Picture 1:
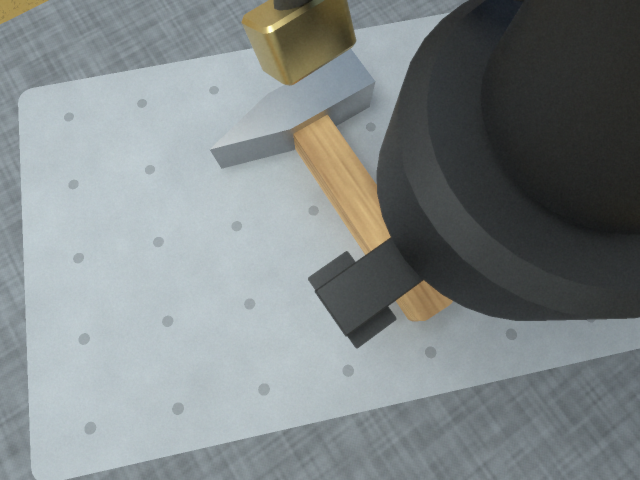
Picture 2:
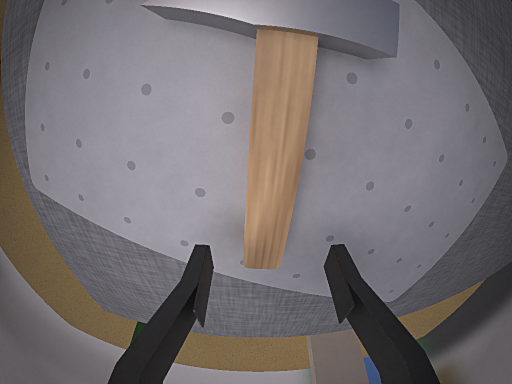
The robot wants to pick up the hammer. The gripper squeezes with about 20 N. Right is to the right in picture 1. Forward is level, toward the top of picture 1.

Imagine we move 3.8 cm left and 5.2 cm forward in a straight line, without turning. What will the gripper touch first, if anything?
Nothing
